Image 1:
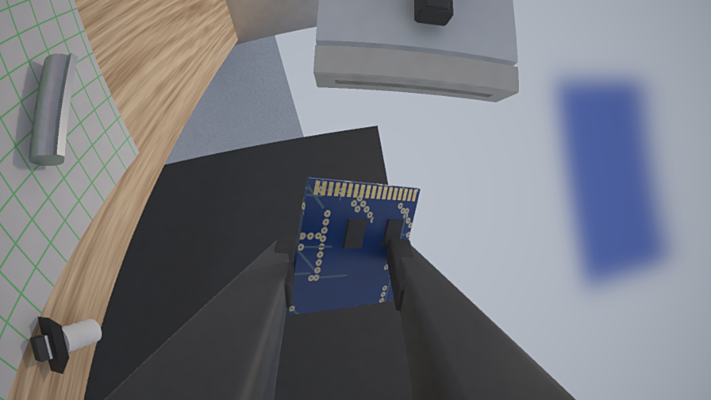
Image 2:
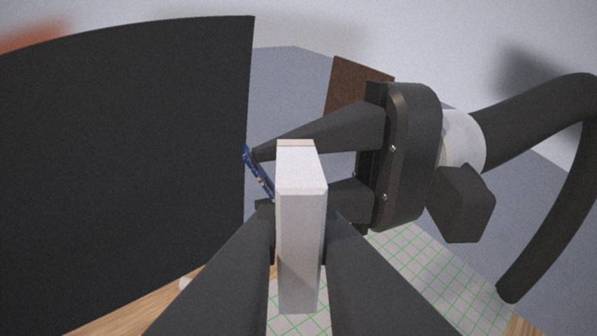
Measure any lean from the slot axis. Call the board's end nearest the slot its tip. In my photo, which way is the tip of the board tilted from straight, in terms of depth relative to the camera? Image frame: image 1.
Toward the camera

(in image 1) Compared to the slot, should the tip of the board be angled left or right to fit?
Left.

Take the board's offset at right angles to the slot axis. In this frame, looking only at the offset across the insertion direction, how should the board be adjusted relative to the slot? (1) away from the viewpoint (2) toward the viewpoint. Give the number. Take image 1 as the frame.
2

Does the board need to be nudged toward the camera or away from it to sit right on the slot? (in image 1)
Toward it

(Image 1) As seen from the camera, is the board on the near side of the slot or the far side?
far

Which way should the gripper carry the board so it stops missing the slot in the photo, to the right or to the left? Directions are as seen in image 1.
It should carry it to the right.

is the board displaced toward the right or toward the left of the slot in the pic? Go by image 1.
toward the left

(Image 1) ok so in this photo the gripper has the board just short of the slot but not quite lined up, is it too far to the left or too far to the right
too far to the left
